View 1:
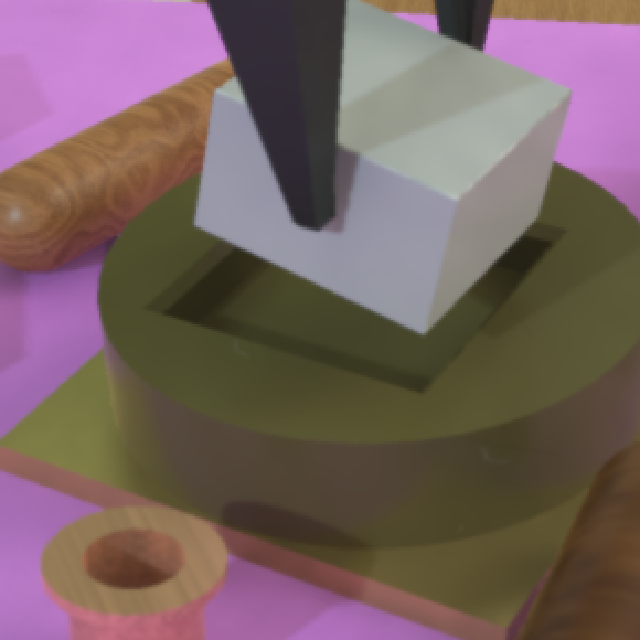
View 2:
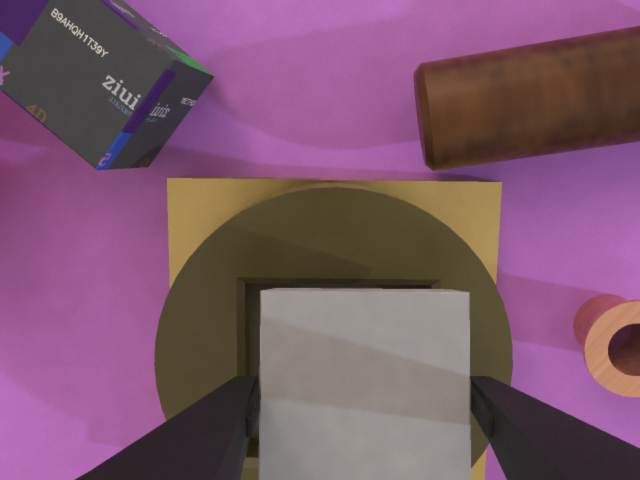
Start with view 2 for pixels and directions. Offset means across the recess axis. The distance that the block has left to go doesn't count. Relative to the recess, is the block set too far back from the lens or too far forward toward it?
Too far forward toward the lens, 5 mm.

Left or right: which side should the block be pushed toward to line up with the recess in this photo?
left

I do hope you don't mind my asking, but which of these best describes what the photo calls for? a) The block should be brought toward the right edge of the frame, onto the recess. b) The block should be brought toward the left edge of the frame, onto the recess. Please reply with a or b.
b

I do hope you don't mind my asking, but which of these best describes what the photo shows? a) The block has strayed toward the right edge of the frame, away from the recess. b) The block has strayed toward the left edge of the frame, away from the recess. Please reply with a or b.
a

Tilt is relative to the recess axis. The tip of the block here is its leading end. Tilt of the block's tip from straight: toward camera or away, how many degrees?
Away, 12°

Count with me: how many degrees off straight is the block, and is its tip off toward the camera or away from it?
12 degrees, away from the camera.

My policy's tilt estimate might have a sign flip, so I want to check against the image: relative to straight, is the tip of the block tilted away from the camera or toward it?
The tip is tilted away from the camera.

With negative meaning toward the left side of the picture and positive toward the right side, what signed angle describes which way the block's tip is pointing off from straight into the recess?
+2°

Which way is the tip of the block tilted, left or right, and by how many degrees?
Right, 2 degrees

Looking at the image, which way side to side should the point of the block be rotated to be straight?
Left
